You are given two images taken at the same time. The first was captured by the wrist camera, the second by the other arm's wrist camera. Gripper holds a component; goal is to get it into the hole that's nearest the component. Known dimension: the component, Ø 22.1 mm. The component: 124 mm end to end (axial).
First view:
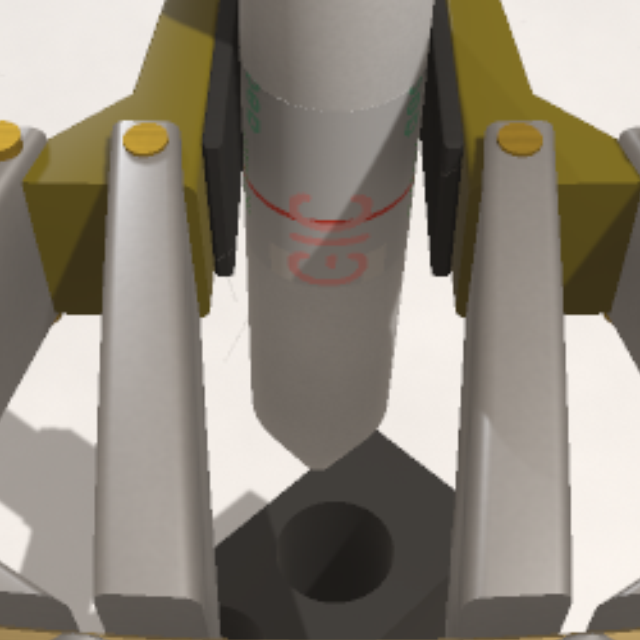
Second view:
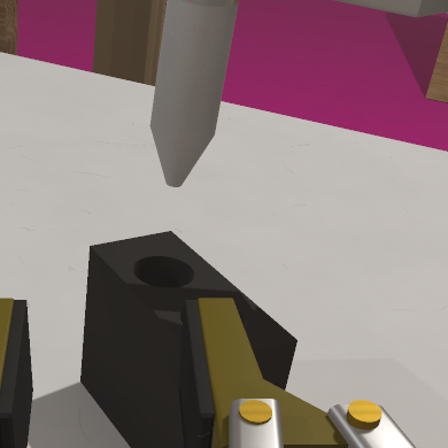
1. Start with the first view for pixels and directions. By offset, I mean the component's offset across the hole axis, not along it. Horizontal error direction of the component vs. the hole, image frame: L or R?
L

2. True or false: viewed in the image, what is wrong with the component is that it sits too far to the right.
False

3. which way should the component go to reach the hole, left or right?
right

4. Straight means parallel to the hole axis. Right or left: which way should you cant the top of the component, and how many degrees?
Left, 1.7 degrees

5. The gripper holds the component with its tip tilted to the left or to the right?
The tip is tilted to the left.

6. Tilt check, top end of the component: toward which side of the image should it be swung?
Left
